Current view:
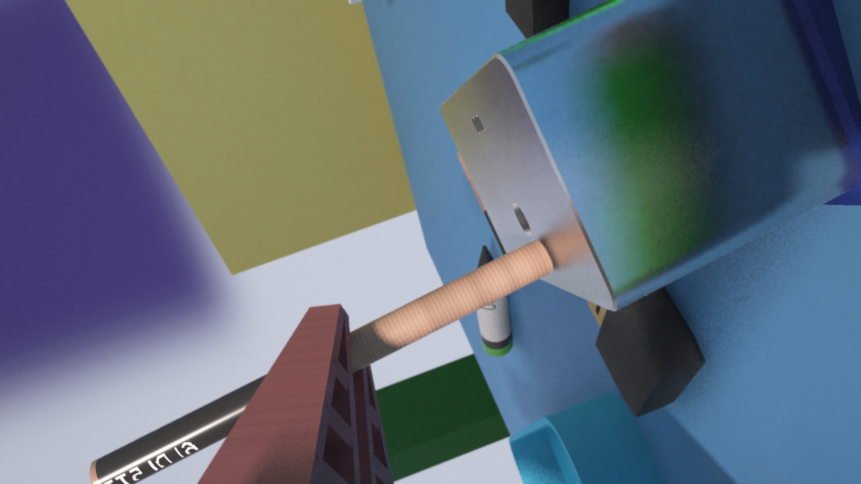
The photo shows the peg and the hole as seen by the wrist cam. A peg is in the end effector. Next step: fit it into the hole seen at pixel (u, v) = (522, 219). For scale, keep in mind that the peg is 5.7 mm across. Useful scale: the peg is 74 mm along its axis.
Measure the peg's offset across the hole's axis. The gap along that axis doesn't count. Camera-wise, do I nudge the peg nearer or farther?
farther
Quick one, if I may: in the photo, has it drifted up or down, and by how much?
Down, 6.6 mm
